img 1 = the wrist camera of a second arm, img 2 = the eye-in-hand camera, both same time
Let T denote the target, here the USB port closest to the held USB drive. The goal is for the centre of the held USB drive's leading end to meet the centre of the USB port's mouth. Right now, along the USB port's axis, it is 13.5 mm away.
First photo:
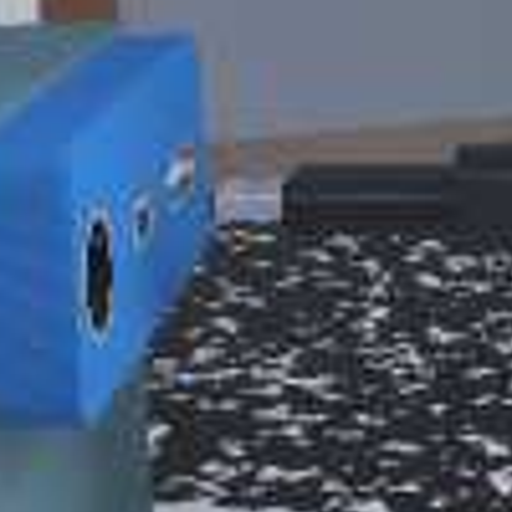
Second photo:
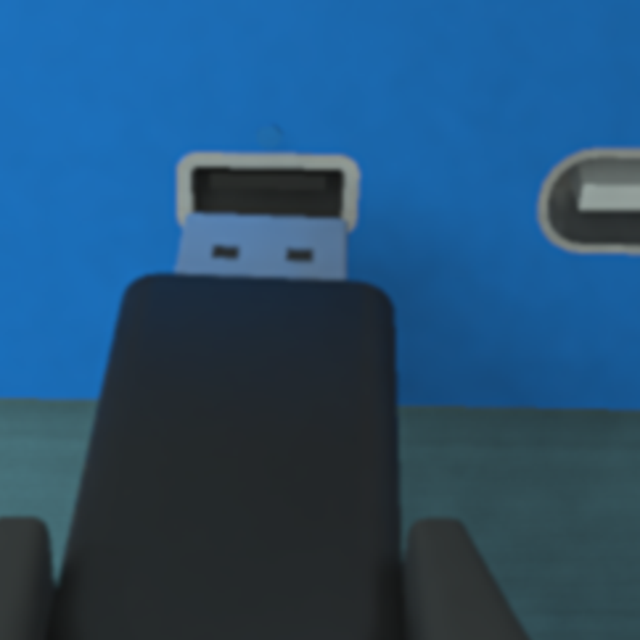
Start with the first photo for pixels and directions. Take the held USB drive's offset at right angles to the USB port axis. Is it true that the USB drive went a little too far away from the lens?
No

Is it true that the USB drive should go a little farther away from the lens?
Yes

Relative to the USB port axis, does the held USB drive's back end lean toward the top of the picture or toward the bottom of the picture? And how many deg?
0°

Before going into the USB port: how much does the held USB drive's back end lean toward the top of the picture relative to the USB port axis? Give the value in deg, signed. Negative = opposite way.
0

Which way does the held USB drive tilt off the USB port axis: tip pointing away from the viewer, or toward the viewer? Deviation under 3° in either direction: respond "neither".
neither

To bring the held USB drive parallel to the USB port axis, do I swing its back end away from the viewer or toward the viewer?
away

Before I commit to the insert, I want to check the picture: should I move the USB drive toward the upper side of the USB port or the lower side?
Move it toward the lower side in the picture.

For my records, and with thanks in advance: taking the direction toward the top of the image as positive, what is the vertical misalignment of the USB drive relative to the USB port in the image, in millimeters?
+3 mm
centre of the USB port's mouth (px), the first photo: [144, 219]
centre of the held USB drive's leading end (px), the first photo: [220, 200]
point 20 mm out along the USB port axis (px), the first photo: [259, 218]
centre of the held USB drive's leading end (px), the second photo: [265, 241]
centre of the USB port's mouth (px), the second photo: [267, 195]
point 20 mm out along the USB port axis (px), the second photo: [265, 326]
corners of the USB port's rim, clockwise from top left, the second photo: [190, 165], [345, 168], [342, 225], [191, 222]
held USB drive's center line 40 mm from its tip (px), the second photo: [231, 603]
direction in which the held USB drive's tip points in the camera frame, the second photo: [0.06, -0.67, 0.74]
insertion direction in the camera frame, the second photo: [0.02, -0.68, 0.74]
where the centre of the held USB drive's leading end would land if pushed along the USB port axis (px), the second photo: [266, 158]
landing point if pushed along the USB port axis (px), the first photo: [143, 201]
